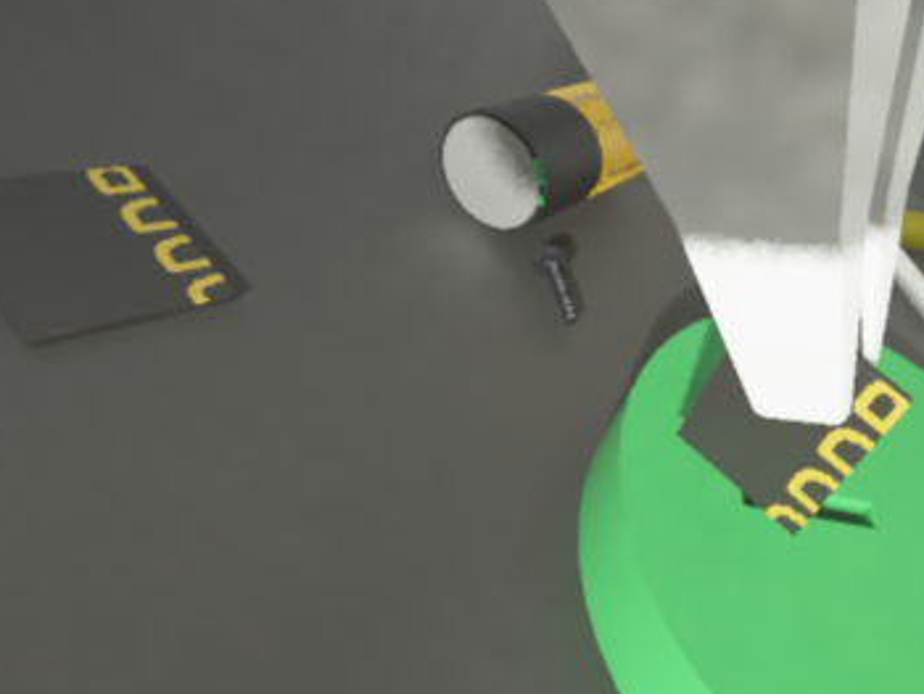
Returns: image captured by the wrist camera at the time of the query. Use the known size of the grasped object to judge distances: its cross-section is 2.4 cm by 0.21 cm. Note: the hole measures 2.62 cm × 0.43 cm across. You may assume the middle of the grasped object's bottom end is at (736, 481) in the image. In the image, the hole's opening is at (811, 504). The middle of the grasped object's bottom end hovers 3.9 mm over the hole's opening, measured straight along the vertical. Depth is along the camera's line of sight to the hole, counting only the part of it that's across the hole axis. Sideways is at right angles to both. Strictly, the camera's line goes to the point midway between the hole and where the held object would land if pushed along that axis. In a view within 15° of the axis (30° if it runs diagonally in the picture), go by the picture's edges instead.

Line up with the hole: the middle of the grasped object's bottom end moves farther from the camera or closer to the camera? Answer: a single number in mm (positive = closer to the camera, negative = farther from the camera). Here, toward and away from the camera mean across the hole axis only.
-12
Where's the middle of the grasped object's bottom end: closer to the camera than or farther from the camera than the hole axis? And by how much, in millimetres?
Closer, 12 mm
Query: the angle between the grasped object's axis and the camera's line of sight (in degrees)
43 degrees
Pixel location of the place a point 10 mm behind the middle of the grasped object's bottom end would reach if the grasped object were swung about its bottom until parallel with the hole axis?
(767, 442)
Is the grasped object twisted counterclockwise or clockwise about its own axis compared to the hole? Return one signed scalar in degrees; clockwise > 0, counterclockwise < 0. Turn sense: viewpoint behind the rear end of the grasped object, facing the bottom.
+41
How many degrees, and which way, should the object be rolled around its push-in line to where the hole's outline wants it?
41° counterclockwise.
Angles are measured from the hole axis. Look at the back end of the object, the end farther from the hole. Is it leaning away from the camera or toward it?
Toward it
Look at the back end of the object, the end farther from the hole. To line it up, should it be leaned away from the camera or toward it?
Away
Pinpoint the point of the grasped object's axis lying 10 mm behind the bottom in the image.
(764, 443)
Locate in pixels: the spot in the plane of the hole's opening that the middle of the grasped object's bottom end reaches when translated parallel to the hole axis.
(725, 495)
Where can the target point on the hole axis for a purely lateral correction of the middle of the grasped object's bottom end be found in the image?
(824, 491)
